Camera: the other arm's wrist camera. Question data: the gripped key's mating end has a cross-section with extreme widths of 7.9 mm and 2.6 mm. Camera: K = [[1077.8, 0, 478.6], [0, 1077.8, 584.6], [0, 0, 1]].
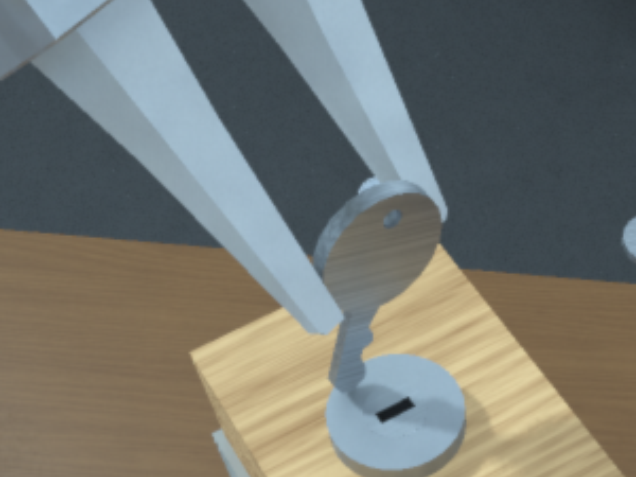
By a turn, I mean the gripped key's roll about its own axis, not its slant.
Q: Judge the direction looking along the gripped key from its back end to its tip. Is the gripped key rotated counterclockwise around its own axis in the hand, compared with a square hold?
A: No
